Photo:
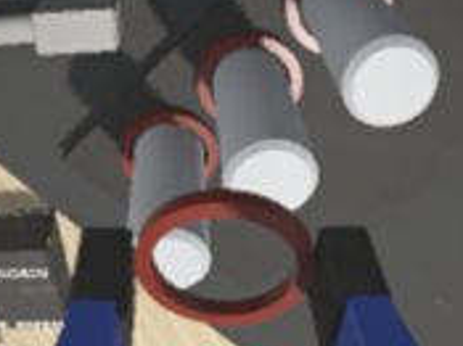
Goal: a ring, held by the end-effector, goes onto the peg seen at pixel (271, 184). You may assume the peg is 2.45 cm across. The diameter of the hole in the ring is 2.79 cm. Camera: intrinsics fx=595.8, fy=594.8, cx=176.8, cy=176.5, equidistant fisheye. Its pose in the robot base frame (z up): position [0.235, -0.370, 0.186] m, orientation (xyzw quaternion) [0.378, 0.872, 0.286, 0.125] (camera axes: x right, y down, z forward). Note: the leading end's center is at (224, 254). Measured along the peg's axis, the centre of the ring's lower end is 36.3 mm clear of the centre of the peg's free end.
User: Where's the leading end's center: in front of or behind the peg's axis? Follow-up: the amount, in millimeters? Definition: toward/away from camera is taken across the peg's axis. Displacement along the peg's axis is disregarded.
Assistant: In front, 12.7 mm

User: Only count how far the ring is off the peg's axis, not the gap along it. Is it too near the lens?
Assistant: Yes

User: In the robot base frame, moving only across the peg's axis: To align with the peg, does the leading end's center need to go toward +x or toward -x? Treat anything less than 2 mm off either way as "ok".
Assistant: -x

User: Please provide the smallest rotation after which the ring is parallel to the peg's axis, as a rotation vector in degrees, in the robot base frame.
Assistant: [-2, -6, 0]

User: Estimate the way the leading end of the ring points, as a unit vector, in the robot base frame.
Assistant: [-0.10, 0.03, -0.99]

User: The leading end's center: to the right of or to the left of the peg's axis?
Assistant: Left

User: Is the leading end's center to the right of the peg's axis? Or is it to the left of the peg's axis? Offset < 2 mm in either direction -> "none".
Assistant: Left

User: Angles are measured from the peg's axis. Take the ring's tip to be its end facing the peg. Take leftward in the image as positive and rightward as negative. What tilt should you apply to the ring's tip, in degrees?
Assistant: 5.7°
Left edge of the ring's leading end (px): (139, 260)
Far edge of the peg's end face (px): (275, 214)
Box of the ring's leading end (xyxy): [137, 187, 313, 309]
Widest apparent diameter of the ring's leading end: 176 px
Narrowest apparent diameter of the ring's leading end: 122 px
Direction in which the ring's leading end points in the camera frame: [0.09, -0.63, 0.77]
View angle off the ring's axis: 46.3°
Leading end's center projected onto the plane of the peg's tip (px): (215, 150)
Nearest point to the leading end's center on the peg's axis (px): (292, 288)
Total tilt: 5.9°
